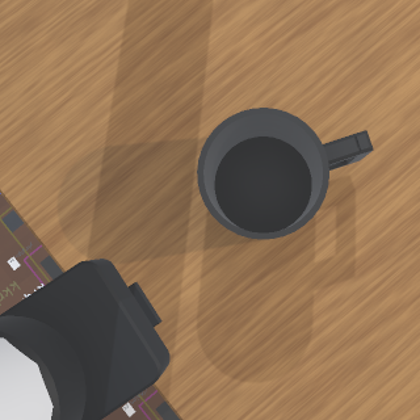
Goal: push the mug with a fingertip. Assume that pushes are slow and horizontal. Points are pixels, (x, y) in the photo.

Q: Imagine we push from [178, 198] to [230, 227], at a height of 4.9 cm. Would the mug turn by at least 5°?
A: Yes
